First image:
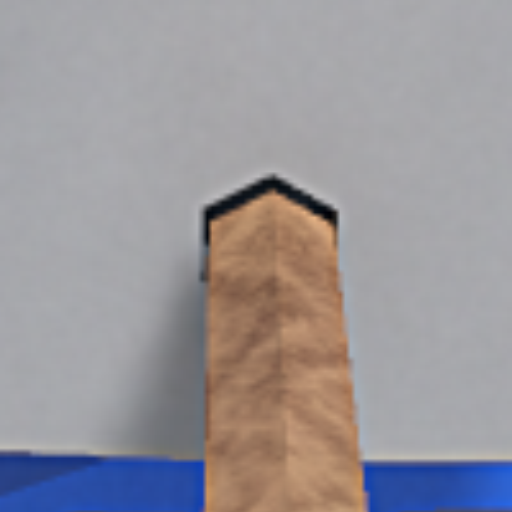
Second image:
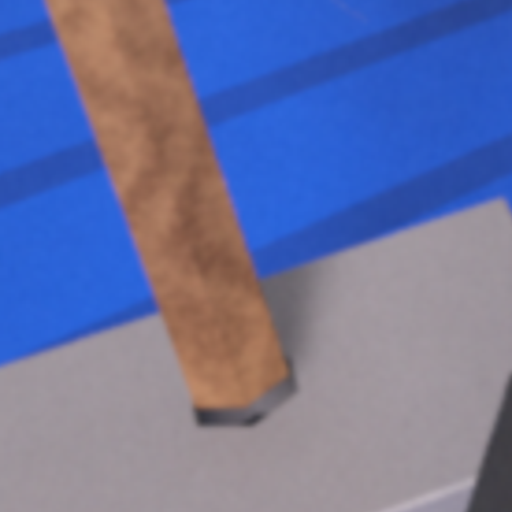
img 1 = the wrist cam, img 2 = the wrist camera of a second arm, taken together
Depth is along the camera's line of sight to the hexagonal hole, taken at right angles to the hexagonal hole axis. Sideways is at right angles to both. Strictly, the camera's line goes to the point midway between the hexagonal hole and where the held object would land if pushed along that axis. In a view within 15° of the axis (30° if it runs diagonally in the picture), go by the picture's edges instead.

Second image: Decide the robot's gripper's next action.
It's lined up and straight, so guide it straight in.

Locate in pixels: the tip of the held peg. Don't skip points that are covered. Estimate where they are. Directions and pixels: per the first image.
[270, 254]

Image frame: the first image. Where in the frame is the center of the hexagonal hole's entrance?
[269, 245]

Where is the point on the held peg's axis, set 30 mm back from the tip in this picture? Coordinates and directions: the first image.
[279, 454]

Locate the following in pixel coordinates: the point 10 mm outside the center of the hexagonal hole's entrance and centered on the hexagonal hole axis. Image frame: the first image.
[272, 303]

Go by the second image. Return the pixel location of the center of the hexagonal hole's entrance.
[244, 391]

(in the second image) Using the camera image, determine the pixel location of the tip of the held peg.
[239, 378]

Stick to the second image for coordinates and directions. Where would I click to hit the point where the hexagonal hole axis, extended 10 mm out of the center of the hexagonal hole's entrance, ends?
[214, 307]

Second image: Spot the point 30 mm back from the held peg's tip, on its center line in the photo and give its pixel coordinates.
[143, 106]

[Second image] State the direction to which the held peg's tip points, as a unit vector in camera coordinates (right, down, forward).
[0.16, 0.87, 0.47]

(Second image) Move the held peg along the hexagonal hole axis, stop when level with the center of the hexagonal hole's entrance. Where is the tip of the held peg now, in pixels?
[244, 391]

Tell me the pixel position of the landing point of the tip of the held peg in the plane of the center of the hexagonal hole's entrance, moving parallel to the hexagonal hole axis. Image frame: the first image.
[269, 245]
